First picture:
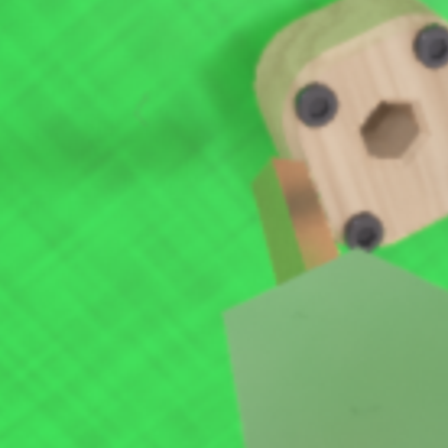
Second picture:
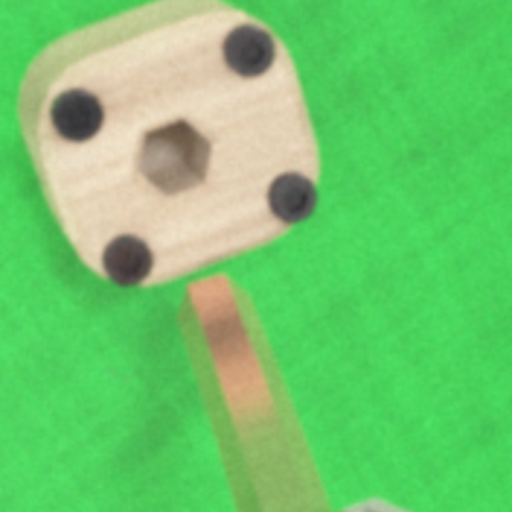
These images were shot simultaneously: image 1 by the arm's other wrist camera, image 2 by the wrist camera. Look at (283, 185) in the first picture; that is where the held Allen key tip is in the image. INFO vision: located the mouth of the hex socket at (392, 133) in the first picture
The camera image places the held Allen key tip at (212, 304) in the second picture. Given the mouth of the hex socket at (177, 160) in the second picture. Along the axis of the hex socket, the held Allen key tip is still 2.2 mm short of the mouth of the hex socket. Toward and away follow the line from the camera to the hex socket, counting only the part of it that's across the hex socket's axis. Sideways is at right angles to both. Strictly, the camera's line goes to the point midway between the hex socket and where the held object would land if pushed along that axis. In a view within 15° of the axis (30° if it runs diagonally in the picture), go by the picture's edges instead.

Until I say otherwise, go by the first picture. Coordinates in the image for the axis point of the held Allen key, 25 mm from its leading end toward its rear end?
(306, 260)
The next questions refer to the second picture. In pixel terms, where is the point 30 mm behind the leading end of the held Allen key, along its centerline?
(264, 452)
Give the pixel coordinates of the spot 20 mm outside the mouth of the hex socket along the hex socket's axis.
(227, 210)
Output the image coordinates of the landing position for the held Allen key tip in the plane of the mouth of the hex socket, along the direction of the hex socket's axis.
(207, 297)
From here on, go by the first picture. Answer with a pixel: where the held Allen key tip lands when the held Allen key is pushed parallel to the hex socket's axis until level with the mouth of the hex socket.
(278, 179)
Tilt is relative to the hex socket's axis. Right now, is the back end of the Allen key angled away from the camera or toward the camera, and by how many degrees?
Toward the camera, 10 degrees
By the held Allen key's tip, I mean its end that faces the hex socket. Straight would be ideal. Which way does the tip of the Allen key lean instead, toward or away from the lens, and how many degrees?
Away from the lens, 10°
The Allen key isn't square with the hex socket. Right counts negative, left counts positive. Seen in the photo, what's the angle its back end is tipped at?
6°
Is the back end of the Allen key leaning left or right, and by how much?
Left, 6°
